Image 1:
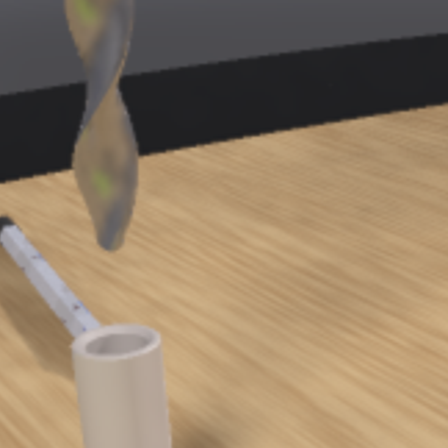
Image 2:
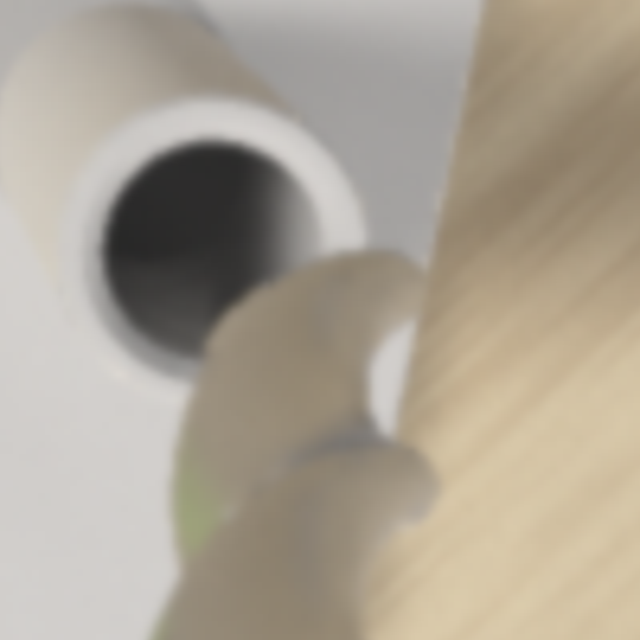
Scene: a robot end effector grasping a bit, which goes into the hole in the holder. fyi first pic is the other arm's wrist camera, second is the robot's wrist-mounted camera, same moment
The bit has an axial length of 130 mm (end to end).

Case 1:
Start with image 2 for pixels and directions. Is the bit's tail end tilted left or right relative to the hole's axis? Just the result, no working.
Left
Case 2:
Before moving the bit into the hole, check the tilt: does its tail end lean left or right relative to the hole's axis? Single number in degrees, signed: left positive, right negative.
10
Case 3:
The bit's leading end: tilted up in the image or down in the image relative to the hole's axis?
Up
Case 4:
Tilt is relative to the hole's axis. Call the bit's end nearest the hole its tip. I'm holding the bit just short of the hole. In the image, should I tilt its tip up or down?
Down
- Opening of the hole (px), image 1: (115, 340)
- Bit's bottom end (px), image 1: (109, 236)
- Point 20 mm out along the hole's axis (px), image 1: (105, 238)
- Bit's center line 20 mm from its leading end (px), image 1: (104, 136)
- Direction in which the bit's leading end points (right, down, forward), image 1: [-0.08, 0.85, 0.51]
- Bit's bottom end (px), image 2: (317, 319)
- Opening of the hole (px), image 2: (215, 254)
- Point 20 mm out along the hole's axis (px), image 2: (268, 324)
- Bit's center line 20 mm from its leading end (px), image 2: (309, 443)
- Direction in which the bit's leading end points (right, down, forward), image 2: [-0.06, -0.41, 0.91]
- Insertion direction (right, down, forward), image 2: [-0.23, -0.32, 0.92]
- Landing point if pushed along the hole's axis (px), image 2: (261, 251)
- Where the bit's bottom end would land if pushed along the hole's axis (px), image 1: (119, 334)
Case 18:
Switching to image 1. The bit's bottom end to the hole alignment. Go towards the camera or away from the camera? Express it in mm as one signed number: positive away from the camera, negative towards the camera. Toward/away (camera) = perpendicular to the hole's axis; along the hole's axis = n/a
-2.4
